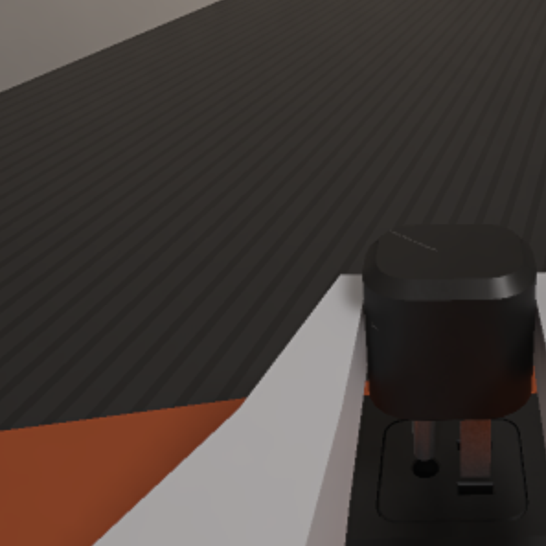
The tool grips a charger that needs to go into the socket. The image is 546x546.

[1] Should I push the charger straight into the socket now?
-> Yes. It's lined up and straight, so guide it straight in.
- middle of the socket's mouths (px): [451, 466]
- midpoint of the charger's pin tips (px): [451, 453]
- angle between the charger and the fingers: 90°
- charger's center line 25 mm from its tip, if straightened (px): [450, 361]
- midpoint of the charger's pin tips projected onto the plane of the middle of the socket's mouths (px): [451, 465]
